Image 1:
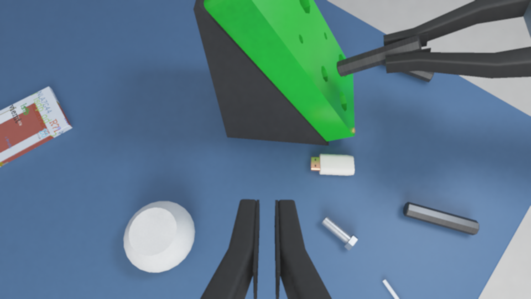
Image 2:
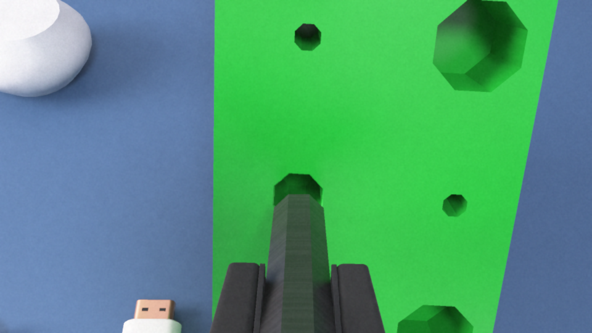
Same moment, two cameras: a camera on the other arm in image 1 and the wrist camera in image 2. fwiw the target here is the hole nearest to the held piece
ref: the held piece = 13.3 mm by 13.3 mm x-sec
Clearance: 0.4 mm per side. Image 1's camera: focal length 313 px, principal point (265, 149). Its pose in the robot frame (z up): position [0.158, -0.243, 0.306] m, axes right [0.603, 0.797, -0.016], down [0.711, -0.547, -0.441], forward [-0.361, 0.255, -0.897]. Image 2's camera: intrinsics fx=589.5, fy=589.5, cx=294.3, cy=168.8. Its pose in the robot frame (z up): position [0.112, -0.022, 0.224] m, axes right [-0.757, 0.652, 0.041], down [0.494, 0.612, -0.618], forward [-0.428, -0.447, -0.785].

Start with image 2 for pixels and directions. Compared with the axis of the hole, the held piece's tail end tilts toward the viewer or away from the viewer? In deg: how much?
1° toward
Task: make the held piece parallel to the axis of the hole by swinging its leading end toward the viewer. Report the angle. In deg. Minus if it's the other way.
1
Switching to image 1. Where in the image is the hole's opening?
(324, 73)
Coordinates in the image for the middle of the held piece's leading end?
(339, 69)
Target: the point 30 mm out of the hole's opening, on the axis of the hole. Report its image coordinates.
(358, 63)
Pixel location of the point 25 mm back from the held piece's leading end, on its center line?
(368, 60)
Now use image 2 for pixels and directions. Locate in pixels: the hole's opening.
(298, 197)
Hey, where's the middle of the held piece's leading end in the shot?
(298, 215)
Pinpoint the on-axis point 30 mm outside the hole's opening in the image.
(297, 243)
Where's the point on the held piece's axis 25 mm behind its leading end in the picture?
(298, 259)
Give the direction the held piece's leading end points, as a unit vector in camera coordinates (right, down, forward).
[0.01, -0.33, 0.94]
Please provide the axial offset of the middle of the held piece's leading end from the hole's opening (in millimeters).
13.4
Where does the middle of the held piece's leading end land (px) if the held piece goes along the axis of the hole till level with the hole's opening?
(298, 197)
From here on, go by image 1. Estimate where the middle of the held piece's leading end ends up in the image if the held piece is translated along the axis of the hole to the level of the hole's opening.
(324, 73)
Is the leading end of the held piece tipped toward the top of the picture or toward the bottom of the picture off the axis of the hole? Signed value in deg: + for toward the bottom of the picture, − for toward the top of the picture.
0
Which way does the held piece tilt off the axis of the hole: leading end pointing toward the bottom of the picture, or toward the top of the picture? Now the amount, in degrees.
0°
